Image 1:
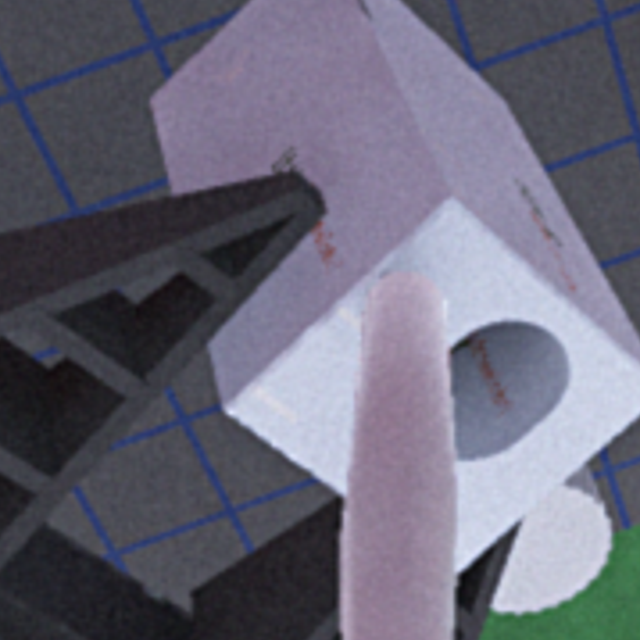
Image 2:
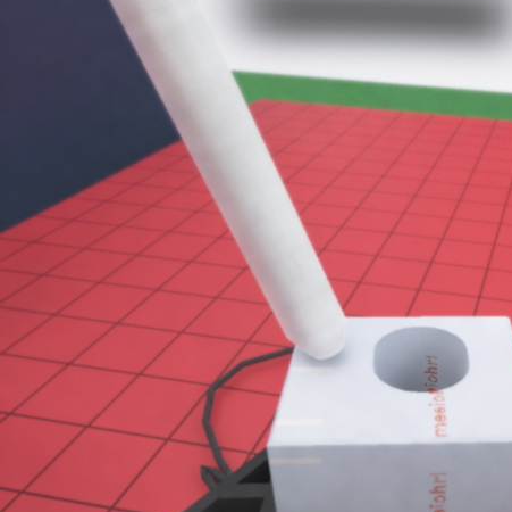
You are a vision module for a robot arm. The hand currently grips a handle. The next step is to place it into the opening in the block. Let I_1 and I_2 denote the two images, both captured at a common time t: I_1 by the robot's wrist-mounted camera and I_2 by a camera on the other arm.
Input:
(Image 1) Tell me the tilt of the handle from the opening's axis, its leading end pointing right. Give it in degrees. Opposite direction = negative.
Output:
5
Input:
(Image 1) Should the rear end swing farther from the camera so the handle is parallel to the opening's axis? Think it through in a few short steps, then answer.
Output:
Leading end at [402, 317]
50 mm back along its center line: [400, 478]
If it were straight, that would be at [519, 615]
The difference has a component of 148.8 px closer to the camera
At about 9.02 px/mm, that's 148.8 / 9.02 = 16.5 mm
Its rear end leans asin(16.5 / 50) = 19° that way, so its leading end points farther from the camera
Answer: yes
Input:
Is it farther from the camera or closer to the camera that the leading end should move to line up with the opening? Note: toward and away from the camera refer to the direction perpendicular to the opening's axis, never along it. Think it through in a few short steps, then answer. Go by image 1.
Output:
Image 1: leading end at [402, 317], opening at [489, 392]
Image 2: leading end at [325, 348], opening at [421, 356]
Let g be the gap along the axis, d the offset away from image 1's camera, and s the offset to the right in image 1
s ≈ -5.7 mm
In image 1 it looks -11.0 mm out along the axis: 0.59 g + 0.8 d + 0.02 s = -11.0
In image 2 it looks 1.2 mm out along the axis: 0.83 g - 0.21 d + 0.51 s = 1.2
Solving: g = 1.3 mm, d = -14.5 mm
Answer: farther
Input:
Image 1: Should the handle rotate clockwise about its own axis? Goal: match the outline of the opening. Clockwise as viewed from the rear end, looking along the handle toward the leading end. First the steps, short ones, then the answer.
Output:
Across its leading end, its midline runs from [378, 314] to [425, 321]
Matched to the opening, that would run from [385, 301] to [419, 333]
So it's rolled about 36° counterclockwise
Answer: yes
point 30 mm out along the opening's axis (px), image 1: [561, 555]
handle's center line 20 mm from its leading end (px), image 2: [271, 239]
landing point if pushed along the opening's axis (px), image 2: [326, 355]
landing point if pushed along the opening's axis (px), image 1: [399, 311]
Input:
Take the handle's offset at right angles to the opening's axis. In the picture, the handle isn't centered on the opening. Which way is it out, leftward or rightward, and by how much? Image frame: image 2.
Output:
Leftward, 15.5 mm
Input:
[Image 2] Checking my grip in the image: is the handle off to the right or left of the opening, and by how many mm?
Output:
Left, 15.5 mm
